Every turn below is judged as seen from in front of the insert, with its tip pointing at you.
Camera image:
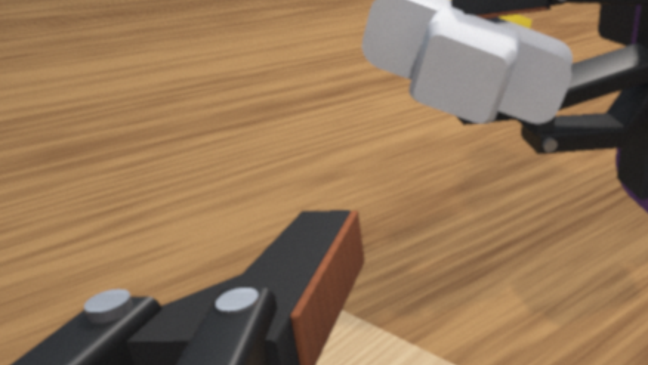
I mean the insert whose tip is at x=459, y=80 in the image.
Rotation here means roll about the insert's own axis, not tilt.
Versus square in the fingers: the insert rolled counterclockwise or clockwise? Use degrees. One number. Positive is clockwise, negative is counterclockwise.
16.6
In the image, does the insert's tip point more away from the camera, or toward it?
Toward
